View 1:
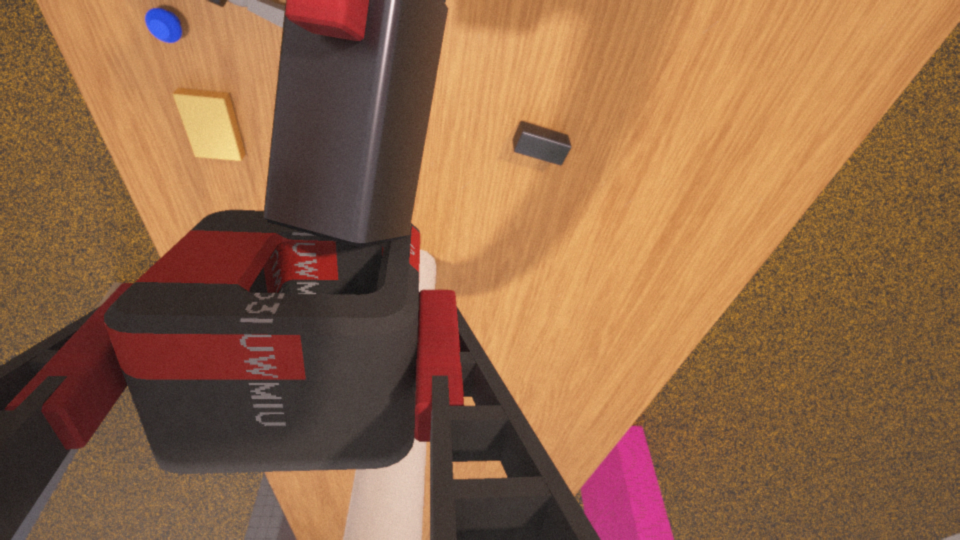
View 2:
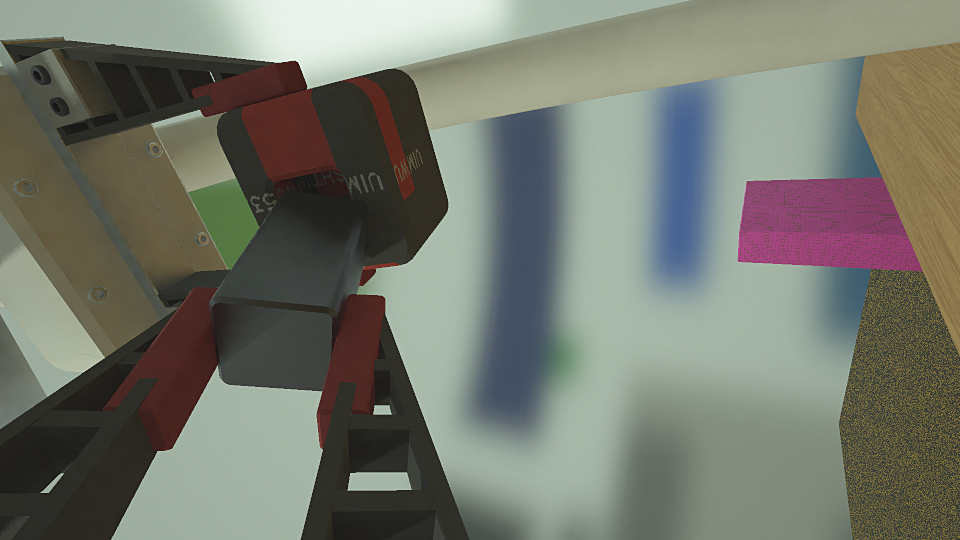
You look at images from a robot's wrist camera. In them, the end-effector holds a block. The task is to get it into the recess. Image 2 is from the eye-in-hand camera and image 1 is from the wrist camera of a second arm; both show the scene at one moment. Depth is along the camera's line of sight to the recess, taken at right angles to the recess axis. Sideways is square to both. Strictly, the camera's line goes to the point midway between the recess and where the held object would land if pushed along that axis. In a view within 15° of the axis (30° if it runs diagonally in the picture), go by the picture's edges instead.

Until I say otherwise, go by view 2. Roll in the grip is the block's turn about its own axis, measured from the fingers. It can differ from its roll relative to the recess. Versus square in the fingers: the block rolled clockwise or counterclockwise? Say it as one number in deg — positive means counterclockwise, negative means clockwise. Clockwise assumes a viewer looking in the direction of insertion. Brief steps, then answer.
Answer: Across its tip, its midline runs from [286, 225] to [363, 235]
Square in the fingers, that would run from [286, 228] to [363, 233]
So it's rolled about 4° clockwise
=> -4
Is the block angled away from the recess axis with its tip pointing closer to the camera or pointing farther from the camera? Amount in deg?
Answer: Farther, 11°
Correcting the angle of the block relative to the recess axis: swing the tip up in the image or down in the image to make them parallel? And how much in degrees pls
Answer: Down, 14°
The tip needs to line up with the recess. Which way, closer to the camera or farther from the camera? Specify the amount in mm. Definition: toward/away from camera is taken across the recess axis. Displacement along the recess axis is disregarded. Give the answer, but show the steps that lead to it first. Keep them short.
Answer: View 2: tip at [325, 230], recess at [317, 215]
View 1: tip at [340, 230], recess at [322, 259]
Let g be the gap along the axis, d the offset away from view 2's camera, and s the offset downward in view 2
s ≈ 4.0 mm
In view 2 it looks 0.8 mm out along the axis: 0.62 g + 0.79 d - 0.02 s = 0.8
In view 1 it looks 5.0 mm out along the axis: 0.89 g - 0.46 d + 0.08 s = 5.0
Solving: g = 4.2 mm, d = -2.1 mm
=> Farther, 2.1 mm
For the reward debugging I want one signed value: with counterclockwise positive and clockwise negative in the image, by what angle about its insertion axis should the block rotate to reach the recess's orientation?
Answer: 25°
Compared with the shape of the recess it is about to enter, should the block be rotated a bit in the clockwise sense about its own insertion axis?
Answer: No
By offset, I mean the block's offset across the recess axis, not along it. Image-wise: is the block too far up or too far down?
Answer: Too far down
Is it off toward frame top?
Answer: No
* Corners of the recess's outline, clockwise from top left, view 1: [279, 233], [384, 237], [374, 290], [243, 287]
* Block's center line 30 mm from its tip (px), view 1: [365, 53]
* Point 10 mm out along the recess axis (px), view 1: [317, 206]
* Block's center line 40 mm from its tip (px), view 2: [278, 343]
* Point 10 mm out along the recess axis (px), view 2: [294, 231]
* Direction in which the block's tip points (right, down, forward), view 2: [-0.08, -0.54, 0.84]
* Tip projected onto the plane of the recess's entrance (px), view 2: [333, 224]
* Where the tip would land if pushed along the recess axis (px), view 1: [342, 250]
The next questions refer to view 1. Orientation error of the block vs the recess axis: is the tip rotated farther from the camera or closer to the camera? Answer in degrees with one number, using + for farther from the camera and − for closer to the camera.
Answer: -13
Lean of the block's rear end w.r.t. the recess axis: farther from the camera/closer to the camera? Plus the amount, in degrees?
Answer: Farther, 13°
